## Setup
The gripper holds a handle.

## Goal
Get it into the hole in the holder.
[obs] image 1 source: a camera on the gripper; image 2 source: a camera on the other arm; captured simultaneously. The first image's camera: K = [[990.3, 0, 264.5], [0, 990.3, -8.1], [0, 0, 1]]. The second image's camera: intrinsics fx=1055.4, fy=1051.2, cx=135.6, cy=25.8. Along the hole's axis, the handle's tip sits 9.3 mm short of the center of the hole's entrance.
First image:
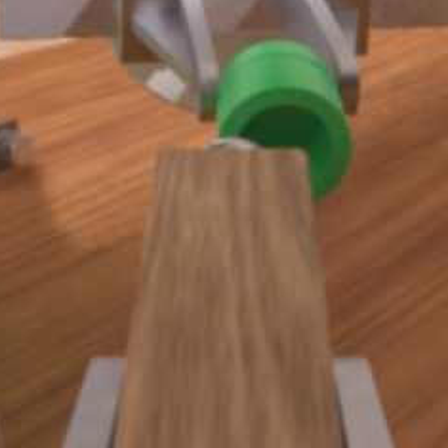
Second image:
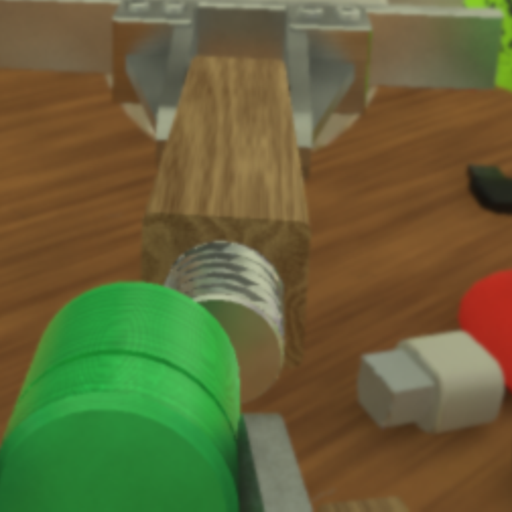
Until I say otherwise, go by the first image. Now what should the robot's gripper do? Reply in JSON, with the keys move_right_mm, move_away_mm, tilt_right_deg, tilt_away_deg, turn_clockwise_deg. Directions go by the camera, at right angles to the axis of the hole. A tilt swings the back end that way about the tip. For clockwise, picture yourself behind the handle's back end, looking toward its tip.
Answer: {"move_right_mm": 9.1, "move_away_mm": -0.5, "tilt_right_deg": 0, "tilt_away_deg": 6, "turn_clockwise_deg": 0}

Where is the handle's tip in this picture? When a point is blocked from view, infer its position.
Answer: (231, 183)

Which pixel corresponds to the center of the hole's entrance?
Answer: (284, 149)

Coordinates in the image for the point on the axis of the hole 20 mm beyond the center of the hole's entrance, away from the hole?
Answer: (293, 208)

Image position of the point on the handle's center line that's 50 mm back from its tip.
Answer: (229, 355)

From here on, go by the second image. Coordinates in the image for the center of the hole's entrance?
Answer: (136, 377)

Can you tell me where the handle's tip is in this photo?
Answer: (219, 353)

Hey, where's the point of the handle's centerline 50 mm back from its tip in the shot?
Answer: (231, 178)

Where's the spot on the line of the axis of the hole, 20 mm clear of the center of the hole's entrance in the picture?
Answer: (151, 298)

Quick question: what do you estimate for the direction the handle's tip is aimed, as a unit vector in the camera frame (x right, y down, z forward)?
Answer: [-0.11, 0.28, -0.95]

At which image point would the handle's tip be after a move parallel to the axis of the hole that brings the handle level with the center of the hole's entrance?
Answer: (217, 394)

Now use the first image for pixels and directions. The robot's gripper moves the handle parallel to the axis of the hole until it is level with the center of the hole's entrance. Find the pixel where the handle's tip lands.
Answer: (230, 157)
